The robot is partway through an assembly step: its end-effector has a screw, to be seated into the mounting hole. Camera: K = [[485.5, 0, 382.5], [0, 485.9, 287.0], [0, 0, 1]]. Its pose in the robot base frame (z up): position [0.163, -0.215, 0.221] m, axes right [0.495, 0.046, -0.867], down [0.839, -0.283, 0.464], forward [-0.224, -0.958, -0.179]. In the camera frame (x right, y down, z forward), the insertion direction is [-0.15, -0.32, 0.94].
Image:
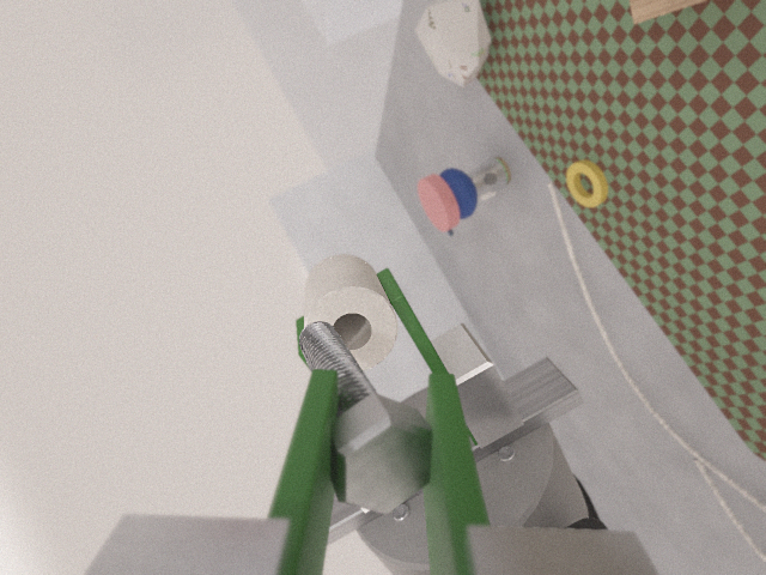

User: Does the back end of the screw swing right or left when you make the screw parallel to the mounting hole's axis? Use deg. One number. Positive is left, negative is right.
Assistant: 10.5

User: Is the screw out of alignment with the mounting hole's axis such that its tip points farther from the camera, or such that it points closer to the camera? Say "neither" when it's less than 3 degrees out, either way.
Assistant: neither

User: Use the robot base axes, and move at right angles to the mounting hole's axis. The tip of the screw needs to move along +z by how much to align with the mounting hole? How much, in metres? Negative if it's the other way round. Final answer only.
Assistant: -0.006

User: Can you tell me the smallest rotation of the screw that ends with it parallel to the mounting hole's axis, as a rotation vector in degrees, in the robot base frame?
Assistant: [8, -6, 3]

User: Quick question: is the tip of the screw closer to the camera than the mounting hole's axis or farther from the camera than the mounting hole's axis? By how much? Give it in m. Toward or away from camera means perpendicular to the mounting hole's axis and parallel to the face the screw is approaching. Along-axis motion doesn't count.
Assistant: 0.004 m closer

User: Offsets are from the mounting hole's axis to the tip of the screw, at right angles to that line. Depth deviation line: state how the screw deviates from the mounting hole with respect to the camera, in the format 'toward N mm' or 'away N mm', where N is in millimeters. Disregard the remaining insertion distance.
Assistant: toward 4 mm

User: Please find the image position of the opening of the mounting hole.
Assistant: (351, 331)

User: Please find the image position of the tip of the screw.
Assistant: (317, 338)

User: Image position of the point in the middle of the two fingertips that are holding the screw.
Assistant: (381, 423)

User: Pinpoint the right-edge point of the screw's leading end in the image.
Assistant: (336, 334)

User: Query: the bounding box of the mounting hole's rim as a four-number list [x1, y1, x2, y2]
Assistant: [331, 313, 371, 349]

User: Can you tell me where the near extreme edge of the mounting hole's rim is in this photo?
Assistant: (349, 313)

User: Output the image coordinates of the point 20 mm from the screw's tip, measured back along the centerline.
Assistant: (343, 384)

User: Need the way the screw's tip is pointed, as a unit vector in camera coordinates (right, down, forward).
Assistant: [-0.33, -0.28, 0.90]

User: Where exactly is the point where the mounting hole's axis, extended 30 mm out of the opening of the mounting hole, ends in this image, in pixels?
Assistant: (367, 404)

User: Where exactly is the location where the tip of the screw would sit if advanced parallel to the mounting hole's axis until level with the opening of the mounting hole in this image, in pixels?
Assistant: (316, 320)

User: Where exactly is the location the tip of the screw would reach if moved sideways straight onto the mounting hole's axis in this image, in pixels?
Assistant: (356, 351)

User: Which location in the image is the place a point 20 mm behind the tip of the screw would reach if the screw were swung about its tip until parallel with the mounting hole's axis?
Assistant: (320, 390)
